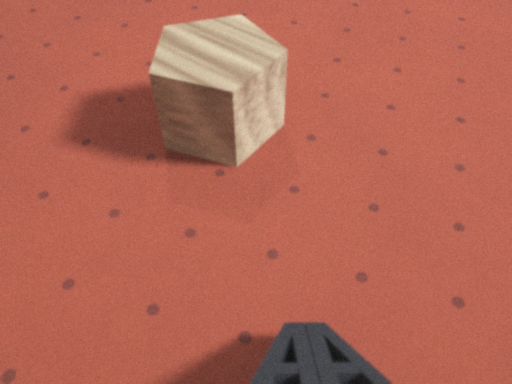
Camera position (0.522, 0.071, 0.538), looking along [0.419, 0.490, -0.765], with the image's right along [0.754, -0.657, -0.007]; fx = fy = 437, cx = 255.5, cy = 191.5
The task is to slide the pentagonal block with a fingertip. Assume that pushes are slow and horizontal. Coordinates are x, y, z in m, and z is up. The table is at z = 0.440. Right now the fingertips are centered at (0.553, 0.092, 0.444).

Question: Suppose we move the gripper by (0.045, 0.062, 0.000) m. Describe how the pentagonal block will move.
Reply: It slides, and turns counterclockwise by about 15° (seen from above).

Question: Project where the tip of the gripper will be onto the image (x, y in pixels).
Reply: (268, 114)

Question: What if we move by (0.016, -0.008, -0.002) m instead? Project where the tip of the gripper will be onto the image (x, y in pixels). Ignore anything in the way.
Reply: (379, 323)
